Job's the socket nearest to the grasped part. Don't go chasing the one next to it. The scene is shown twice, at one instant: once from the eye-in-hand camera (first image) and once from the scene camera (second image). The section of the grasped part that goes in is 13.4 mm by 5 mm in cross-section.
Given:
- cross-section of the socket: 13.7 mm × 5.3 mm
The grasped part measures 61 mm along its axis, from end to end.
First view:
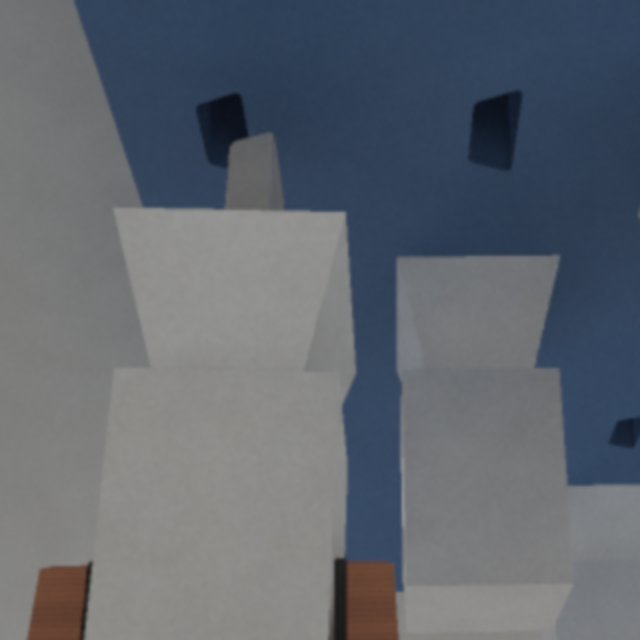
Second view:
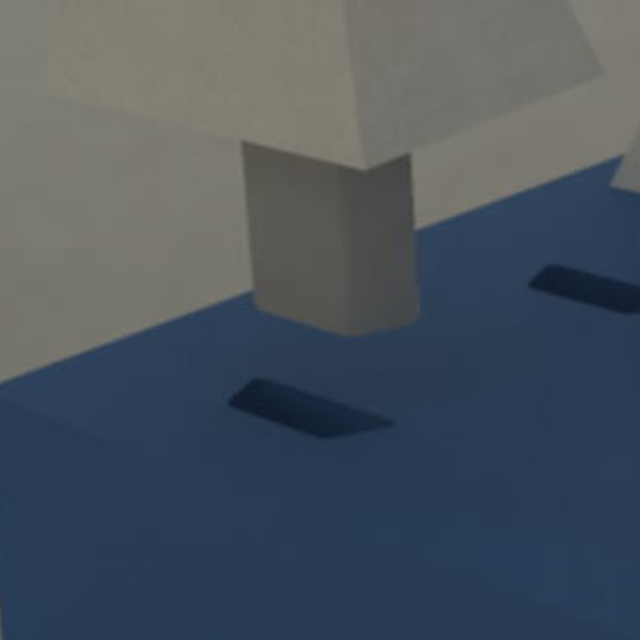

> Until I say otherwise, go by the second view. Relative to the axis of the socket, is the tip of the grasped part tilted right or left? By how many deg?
Right, 2°
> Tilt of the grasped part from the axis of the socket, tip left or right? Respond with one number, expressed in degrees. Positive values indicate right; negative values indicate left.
2
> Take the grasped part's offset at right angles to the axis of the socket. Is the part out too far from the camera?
Yes
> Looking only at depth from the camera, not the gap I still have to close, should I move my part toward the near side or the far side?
Toward the near side.
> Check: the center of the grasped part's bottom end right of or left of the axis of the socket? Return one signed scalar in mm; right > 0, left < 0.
2.0
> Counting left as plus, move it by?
2.0 mm
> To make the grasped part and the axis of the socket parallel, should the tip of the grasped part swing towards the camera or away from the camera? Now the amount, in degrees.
Towards, 1°
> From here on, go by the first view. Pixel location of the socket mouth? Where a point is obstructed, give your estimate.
x=225, y=135
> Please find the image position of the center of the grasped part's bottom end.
x=257, y=170
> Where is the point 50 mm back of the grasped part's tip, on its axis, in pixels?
x=228, y=603
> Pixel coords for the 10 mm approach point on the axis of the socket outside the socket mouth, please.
x=222, y=211
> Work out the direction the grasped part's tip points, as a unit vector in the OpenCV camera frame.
[0.02, -0.95, 0.31]
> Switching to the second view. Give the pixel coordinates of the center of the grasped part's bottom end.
x=326, y=312
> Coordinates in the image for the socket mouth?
x=300, y=410
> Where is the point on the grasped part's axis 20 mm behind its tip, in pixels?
x=306, y=28
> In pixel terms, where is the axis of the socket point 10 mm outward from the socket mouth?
x=294, y=271
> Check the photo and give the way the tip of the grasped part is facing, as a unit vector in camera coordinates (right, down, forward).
[0.12, 0.90, 0.43]
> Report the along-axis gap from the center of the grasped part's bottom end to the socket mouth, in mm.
5.7 mm
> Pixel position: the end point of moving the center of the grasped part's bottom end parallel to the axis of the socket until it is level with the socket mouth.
x=329, y=389
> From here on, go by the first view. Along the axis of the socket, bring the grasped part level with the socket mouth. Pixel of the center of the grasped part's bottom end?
x=258, y=127
